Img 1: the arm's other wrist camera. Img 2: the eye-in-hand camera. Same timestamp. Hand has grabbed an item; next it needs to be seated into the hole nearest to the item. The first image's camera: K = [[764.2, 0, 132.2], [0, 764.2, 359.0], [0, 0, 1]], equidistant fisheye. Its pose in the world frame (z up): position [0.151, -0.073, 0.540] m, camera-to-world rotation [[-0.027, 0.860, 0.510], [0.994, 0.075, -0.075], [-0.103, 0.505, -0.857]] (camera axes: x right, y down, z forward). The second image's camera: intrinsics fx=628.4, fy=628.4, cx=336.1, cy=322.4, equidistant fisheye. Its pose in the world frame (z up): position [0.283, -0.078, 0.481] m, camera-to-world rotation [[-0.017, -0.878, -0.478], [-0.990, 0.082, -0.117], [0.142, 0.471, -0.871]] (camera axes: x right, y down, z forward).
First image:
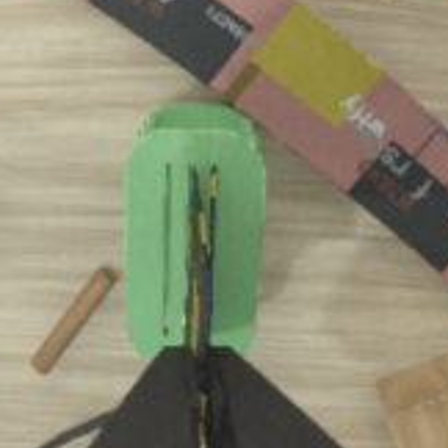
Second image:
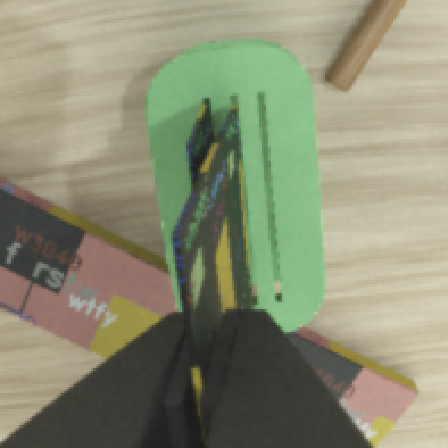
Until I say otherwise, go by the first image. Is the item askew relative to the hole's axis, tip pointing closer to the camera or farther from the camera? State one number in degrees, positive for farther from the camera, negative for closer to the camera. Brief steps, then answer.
Tip at (190, 252)
50 mm back along its center line: (195, 335)
If it were straight, that would be at (182, 335)
The difference has a component of 1.1 px closer to the camera
At about 3.81 px/mm, that's 1.1 / 3.81 = 0.3 mm
Its tail end leans asin(0.3 / 50) = 0° that way
Answer: 0
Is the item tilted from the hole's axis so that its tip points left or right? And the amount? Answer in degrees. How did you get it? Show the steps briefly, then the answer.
Tip at (190, 252)
50 mm back along its center line: (195, 335)
If it were straight, that would be at (182, 335)
The difference has a component of 13.3 px right
At about 4.34 px/mm, that's 13.3 / 4.34 = 3.1 mm
Its tail end leans asin(3.1 / 50) = 4° that way, so its tip points left
Answer: left, 4°
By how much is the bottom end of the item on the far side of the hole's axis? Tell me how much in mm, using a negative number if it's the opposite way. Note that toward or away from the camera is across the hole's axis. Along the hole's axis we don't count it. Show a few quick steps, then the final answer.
The first image: tip at (190, 252), hole at (188, 254)
The second image: tip at (243, 214), hole at (244, 205)
Let g be the gap along the axis, d the offset away from the first image's camera, and s the offset to the right in the first image
s ≈ 0.3 mm
In the first image it looks -0.5 mm out along the axis: 0.38 g + 0.92 d = -0.5
In the second image it looks 2.2 mm out along the axis: 0.3 g - 0.95 d + 0.02 s = 2.2
Solving: g = 2.4 mm, d = -1.5 mm
Answer: -1.5
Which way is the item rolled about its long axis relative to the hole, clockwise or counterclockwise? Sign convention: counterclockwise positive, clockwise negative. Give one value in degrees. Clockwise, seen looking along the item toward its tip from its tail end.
-1
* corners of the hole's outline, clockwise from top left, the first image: (188, 166), (194, 166), (189, 335), (183, 334)
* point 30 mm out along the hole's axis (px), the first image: (184, 299)
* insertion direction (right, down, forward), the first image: [0.10, -0.51, 0.86]
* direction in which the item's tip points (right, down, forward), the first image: [0.04, -0.51, 0.86]
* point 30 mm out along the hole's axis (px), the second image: (245, 250)
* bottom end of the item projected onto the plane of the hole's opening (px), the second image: (243, 211)
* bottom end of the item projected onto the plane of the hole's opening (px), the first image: (190, 249)
